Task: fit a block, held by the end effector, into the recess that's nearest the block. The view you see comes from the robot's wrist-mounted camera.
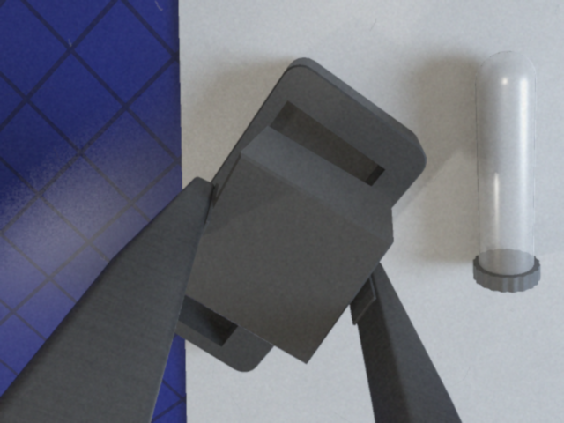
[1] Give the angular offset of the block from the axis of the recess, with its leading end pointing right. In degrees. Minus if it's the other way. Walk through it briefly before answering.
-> Leading end at (295, 218)
30 mm back along its center line: (280, 253)
If it were straight, that would be at (286, 258)
The difference has a component of 7.2 px left
At about 3.46 px/mm, that's 7.2 / 3.46 = 2.1 mm
Its tail end leans asin(2.1 / 30) = 4° that way, so its leading end points right
=> 4
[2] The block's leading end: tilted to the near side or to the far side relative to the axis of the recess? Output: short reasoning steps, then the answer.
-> If it were straight, the block would be seen about 23° from end-on
It's seen about 22° from end-on
Its tail end leans 23 - 22 = 1° to the near side, so its leading end points to the far side
=> Far side
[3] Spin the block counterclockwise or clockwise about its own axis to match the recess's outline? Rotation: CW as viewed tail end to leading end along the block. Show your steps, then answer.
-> Across its leading end, its midline runs from (238, 184) to (351, 251)
Matched to the recess, that would run from (241, 179) to (348, 255)
So it's rolled about 6° counterclockwise
=> Clockwise
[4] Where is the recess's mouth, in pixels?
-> (302, 181)
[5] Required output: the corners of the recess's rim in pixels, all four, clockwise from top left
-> (287, 100), (385, 169), (316, 254), (223, 193)
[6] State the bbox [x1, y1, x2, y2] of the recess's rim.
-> [223, 100, 385, 254]
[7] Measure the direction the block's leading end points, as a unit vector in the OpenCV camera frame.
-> [0.17, -0.33, 0.93]
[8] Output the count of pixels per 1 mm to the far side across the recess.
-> 2.3
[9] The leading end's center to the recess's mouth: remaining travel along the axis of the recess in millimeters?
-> 39.2 mm
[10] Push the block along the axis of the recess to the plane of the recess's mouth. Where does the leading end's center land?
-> (303, 180)
